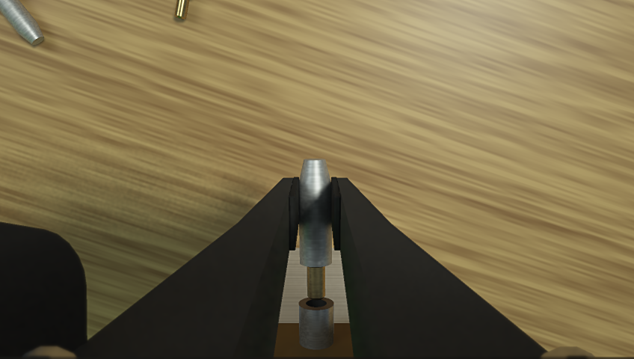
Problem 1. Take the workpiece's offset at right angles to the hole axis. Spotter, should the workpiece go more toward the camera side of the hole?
Yes
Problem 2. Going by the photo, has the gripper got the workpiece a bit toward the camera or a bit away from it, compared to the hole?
A bit away from the camera, 4 mm.
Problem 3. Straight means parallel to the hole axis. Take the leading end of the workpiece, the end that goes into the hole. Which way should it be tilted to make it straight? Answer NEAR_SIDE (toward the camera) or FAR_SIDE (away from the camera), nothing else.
FAR_SIDE
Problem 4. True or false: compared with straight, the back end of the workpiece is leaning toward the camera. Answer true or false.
false
